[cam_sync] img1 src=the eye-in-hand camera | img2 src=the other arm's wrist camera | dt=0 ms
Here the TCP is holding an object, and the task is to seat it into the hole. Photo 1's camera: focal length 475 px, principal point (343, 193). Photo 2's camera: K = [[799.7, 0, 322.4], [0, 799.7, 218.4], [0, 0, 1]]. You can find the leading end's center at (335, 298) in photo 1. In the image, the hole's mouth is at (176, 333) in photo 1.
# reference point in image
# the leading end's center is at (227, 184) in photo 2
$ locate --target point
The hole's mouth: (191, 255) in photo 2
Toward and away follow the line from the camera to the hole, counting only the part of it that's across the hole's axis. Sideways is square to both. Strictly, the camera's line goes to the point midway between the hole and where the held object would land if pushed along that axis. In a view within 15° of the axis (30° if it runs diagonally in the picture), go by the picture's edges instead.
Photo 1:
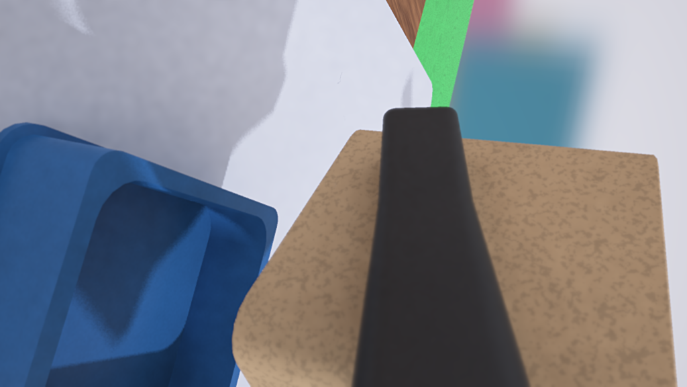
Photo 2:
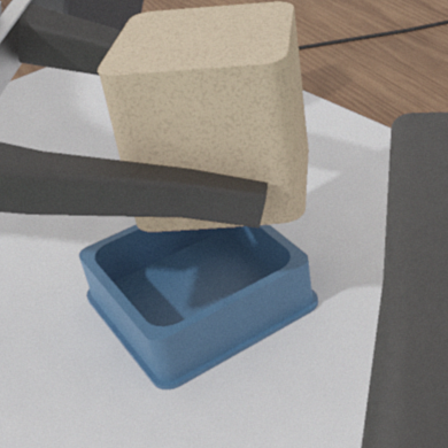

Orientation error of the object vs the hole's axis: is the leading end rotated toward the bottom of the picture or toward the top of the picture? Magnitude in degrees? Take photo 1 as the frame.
down, 1°

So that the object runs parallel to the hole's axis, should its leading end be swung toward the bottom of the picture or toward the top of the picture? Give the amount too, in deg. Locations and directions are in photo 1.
up, 1°

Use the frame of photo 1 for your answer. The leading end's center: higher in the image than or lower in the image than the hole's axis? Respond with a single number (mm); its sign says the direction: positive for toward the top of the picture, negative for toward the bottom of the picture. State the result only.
+17

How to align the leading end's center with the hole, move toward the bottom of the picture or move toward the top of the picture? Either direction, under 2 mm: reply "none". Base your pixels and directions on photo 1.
down

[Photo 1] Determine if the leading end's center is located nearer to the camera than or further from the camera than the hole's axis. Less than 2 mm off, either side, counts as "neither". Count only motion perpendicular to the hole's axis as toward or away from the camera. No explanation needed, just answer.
further

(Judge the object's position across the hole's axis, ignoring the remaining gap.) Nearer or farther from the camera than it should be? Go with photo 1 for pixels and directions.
farther

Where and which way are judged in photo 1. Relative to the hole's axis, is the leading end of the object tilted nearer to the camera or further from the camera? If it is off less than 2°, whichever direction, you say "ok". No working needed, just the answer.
further
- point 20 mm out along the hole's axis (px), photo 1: (254, 360)
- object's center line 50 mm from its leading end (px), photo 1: (589, 360)
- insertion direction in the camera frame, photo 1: [-0.92, -0.17, 0.35]
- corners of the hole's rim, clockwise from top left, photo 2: (87, 252), (218, 192), (299, 259), (157, 333)
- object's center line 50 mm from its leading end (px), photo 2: (205, 50)
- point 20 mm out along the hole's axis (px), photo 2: (181, 213)
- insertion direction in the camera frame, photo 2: [0.08, 0.80, 0.59]
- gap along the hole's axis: 30 mm
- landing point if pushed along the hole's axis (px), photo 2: (239, 250)
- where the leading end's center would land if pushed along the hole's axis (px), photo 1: (220, 266)
